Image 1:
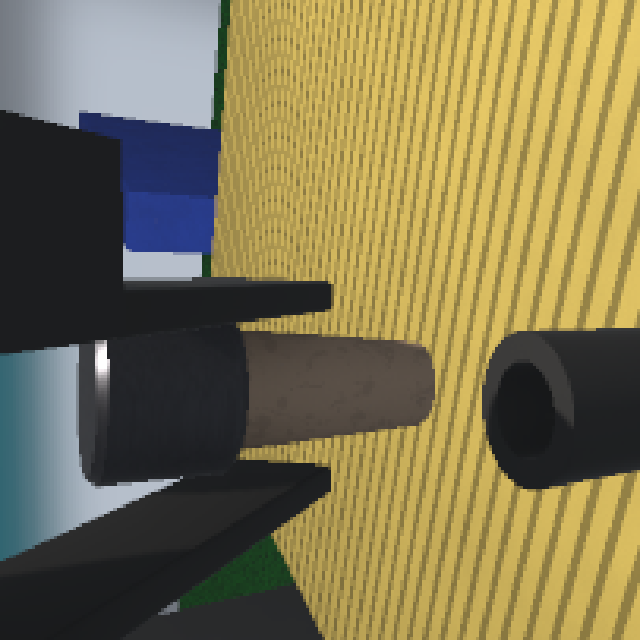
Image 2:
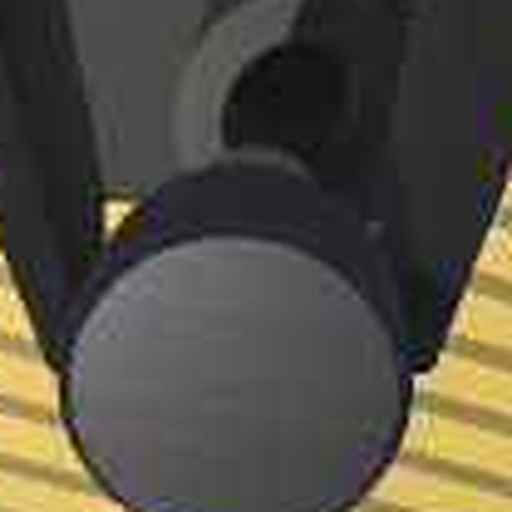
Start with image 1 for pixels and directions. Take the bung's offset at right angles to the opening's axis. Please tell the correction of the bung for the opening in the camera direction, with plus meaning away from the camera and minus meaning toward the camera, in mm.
-4.0 mm
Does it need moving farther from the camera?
No.
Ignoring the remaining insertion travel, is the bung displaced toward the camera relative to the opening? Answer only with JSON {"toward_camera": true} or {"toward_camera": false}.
{"toward_camera": false}
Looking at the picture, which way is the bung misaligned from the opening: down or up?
Up
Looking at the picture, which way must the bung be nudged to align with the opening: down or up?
Down
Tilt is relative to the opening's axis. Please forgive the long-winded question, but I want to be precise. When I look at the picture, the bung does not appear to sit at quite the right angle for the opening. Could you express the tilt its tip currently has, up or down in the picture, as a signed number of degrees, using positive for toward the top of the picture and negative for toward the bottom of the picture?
-1.9°
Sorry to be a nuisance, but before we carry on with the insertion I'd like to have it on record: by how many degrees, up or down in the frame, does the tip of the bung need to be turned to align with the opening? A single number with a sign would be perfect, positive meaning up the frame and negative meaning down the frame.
+1.9°
